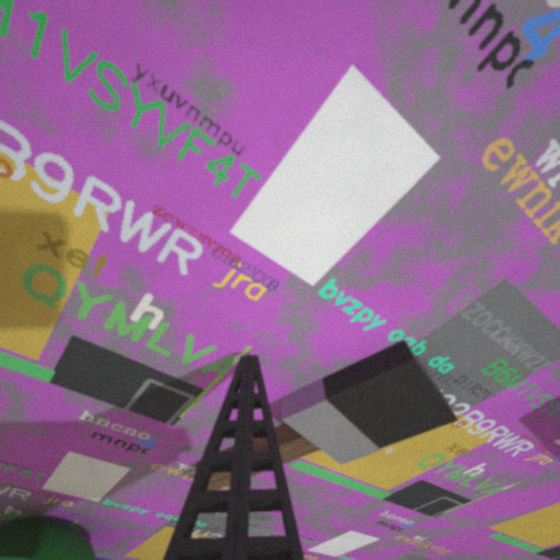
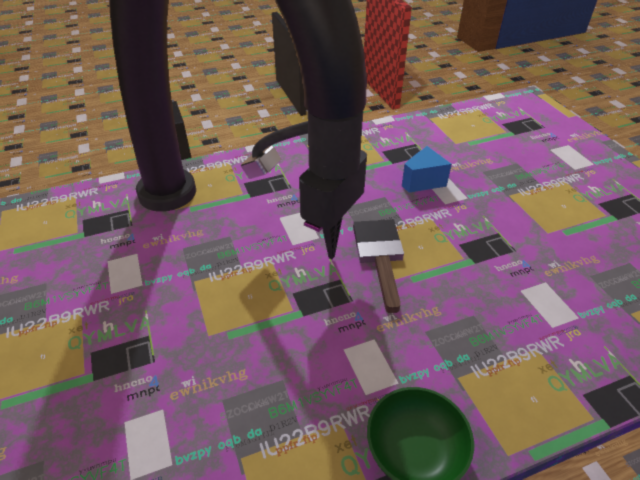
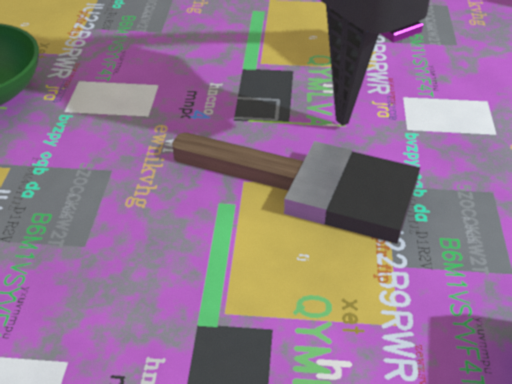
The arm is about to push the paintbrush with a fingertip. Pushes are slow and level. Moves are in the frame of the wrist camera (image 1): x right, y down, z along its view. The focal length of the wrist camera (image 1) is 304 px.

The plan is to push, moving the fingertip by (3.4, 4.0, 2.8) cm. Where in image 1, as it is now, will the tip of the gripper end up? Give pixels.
(316, 419)

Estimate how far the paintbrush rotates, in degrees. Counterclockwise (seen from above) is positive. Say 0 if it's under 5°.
0

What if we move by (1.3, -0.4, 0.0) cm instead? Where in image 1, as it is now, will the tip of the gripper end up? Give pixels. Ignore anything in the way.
(277, 351)

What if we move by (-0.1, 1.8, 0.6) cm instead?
(249, 394)
